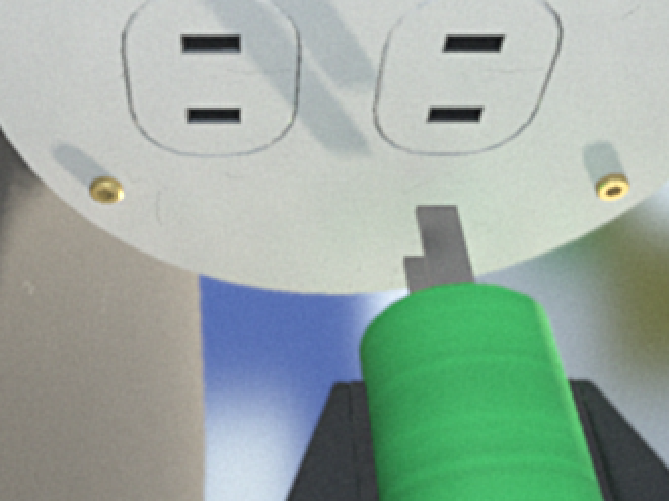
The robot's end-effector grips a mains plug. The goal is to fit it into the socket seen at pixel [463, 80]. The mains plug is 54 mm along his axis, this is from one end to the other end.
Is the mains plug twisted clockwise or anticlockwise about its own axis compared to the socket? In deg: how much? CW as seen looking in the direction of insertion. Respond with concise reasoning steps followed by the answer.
Across its tip, its midline runs from [408, 232] to [447, 232]
Matched to the socket, that would run from [408, 232] to [447, 232]
So it's rolled about 0°
=> 0°
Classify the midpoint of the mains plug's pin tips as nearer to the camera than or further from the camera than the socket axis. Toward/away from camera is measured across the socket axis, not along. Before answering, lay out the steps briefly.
Tip at [428, 232], socket at [463, 80]
Gap along the axis ≈ 4.2 mm
Pushed straight in, it lands at [424, 212]
Its miss has a component of 119.0 px further from the camera
Scale that way ≈ 4.52 px/mm
Offset = 119.0 / 4.52 = 26.3 mm
=> further
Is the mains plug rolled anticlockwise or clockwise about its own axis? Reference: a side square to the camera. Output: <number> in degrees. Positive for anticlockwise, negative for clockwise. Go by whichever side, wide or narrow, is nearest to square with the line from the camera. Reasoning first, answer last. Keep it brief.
Across its tip, its midline runs from [408, 232] to [447, 232]
Square to the camera, that would run from [408, 236] to [448, 228]
So it's rolled about 17° clockwise
=> -17
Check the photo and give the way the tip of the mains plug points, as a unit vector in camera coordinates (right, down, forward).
[-0.03, -0.76, 0.65]
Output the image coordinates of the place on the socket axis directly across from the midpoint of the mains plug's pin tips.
[469, 100]
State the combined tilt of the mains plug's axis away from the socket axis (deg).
0°
